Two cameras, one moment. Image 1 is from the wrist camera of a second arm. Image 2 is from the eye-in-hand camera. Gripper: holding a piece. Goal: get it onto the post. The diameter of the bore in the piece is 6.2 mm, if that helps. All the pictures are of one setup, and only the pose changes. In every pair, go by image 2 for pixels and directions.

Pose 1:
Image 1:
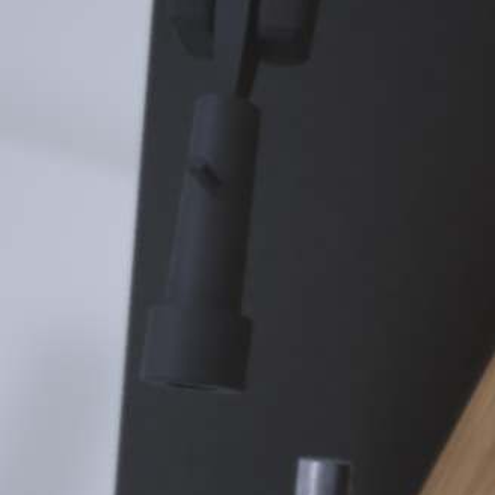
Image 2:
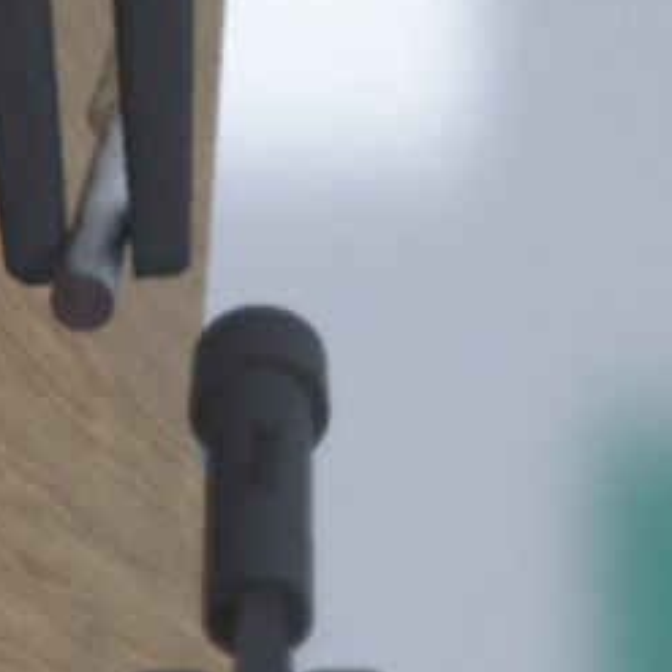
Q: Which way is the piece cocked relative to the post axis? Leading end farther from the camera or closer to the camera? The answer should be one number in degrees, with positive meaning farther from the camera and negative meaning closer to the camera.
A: -5
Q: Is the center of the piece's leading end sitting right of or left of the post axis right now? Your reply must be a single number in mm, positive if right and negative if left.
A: 16
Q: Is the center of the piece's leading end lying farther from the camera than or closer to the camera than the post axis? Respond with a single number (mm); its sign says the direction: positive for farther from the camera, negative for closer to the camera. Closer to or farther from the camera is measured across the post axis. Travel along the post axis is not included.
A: 0
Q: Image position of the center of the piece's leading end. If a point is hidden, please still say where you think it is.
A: (259,361)

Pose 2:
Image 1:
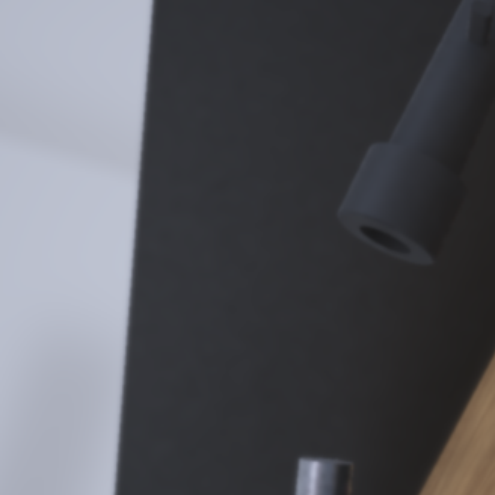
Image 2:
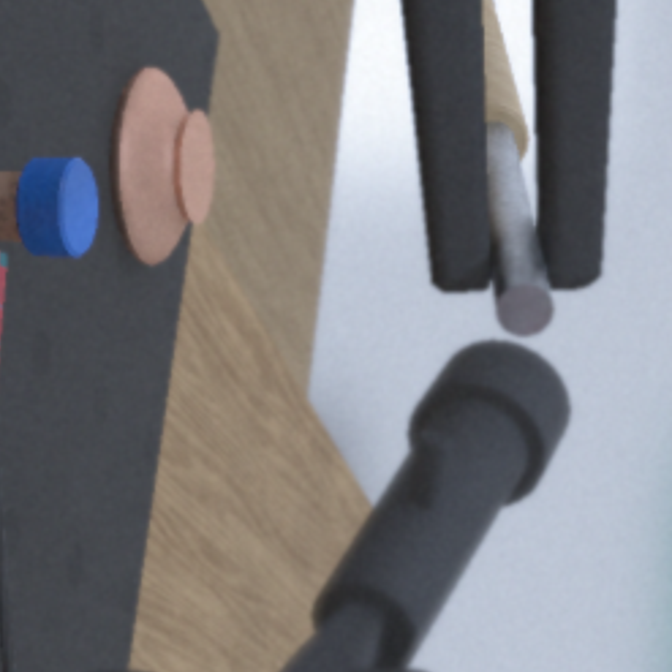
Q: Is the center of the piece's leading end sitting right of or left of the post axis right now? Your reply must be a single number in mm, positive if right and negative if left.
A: -3
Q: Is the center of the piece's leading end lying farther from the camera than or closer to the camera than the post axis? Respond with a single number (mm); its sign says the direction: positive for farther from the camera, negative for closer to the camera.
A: -4
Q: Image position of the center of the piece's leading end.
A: (504,399)

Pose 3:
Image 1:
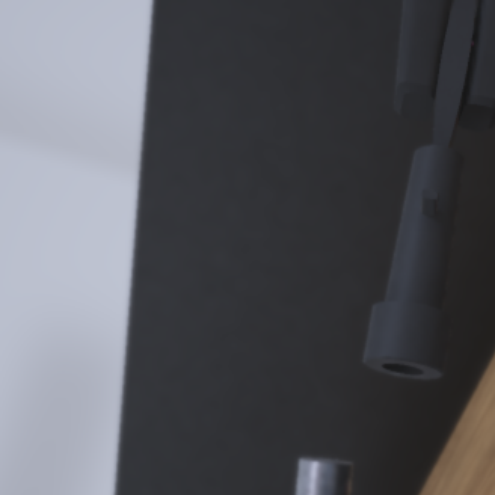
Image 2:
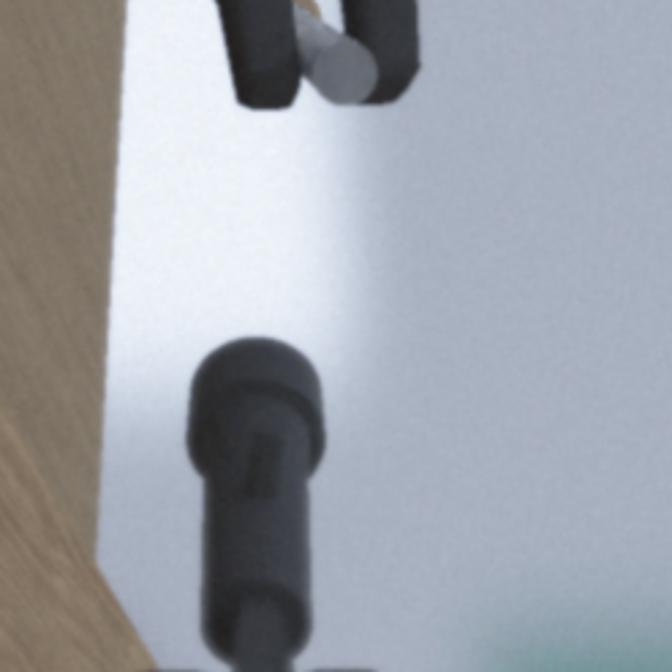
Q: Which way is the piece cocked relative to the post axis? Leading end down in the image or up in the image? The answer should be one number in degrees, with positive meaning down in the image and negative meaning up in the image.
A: -9
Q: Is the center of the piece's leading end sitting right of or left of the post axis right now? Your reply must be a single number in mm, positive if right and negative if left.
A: -9
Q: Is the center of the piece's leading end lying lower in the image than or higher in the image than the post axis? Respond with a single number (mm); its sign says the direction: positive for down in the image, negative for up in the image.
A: 26
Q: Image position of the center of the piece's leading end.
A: (255,393)

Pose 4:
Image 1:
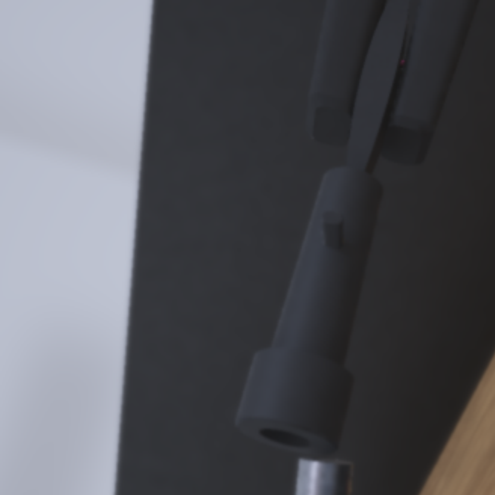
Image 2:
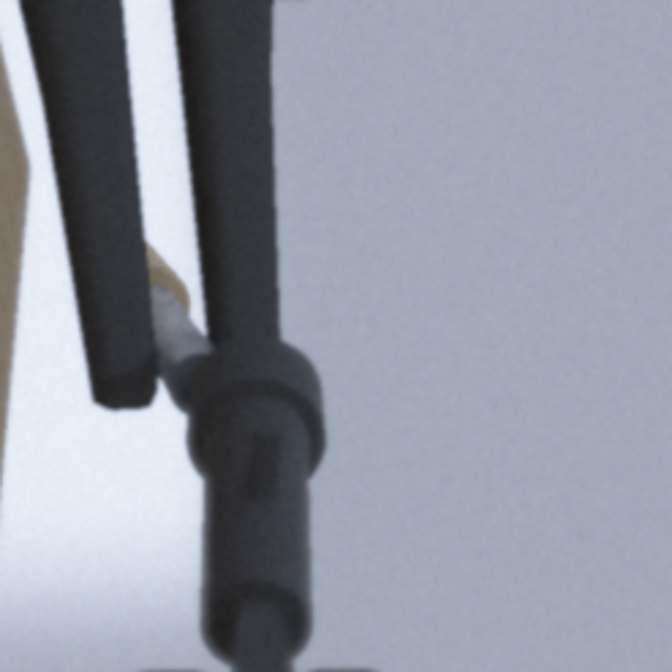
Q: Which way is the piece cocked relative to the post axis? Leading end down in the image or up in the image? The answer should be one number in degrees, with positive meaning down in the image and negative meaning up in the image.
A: -17
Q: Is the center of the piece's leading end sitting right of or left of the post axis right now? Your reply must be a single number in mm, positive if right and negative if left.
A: 5
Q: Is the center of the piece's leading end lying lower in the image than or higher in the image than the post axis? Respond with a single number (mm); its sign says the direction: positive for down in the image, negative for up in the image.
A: 1
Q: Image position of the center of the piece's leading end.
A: (255,393)
